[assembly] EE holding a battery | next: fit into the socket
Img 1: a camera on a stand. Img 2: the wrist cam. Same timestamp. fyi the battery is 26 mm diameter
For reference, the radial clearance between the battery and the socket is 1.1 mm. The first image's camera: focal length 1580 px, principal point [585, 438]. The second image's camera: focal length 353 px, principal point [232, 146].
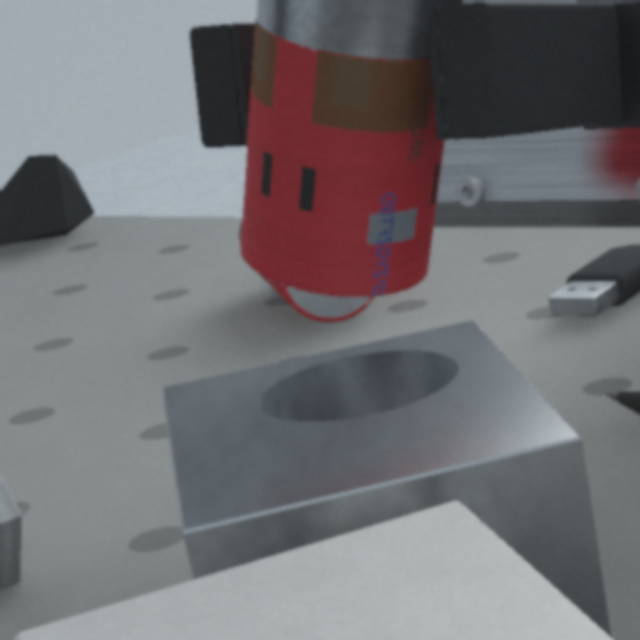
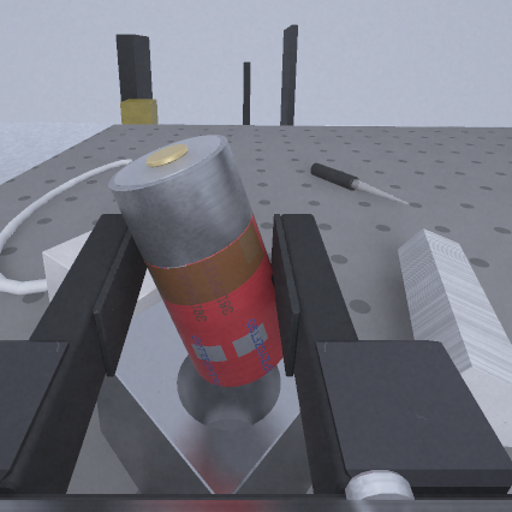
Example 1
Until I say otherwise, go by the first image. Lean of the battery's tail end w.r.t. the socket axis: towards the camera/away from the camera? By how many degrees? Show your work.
If it were straight, the battery would be seen about 77° from end-on
It's seen about 67° from end-on
Its tail end leans 77 - 67 = 10° towards the camera, so its tip points away from the camera
So: Towards, 10°
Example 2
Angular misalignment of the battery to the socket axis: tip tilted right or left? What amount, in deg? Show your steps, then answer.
Tip at [335, 260]
30 mm back along its center line: [355, 47]
If it were straight, that would be at [291, 41]
The difference has a component of 61.7 px right
At about 7.67 px/mm, that's 61.7 / 7.67 = 8.0 mm
Its tail end leans asin(8.0 / 30) = 15° that way, so its tip points left
So: Left, 15°
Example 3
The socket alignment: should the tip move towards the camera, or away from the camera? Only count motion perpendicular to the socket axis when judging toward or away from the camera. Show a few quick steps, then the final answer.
The first image: tip at [335, 260], socket at [359, 383]
The second image: tip at [241, 337], socket at [228, 376]
Let g be the gap along the axis, d the offset away from the first image's camera, and s the offset to the right in the first image
s ≈ 0.1 mm
In the first image it looks 17.5 mm out along the axis: 0.95 g + 0.3 d = 17.5
In the second image it looks 8.3 mm out along the axis: 0.67 g - 0.57 d - 0.48 s = 8.3
Solving: g = 16.8 mm, d = 5.1 mm
So: Towards
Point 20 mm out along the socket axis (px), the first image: [331, 245]
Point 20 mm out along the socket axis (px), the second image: [228, 315]
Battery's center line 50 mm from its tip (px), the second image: [168, 158]
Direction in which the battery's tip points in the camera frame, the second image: [0.32, 0.91, 0.28]
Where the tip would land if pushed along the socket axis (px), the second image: [241, 390]
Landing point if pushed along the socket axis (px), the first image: [357, 373]
